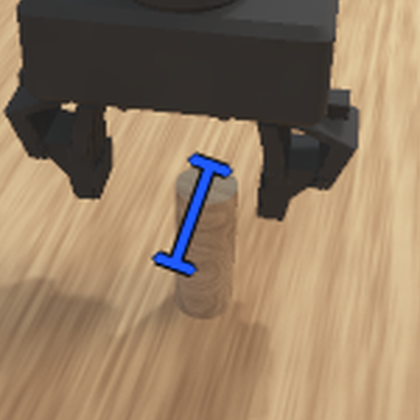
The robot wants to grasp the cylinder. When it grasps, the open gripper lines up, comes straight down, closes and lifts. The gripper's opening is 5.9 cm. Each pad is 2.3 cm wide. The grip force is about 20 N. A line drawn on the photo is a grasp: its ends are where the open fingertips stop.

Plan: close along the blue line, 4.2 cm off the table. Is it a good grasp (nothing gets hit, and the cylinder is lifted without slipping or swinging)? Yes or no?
Yes
